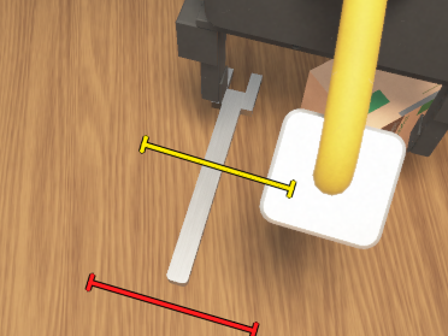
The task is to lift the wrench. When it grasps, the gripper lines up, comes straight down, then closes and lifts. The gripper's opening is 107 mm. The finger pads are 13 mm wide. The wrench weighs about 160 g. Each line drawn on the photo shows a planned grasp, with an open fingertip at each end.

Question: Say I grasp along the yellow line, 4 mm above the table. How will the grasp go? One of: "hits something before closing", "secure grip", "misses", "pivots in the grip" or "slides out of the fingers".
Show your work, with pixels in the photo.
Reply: Open fingertips: (143, 144) and (291, 189)
Way in: clear.
The fingers overlap it by 4 mm from their tips.
Width at the pads: 13 mm
Once gripped, the pads press on it head-on.
Weight: about 160 g
Center of mass: (215, 160), 4 mm horizontally from the middle of where it's gripped
The pads can hold that.
Answer: secure grip
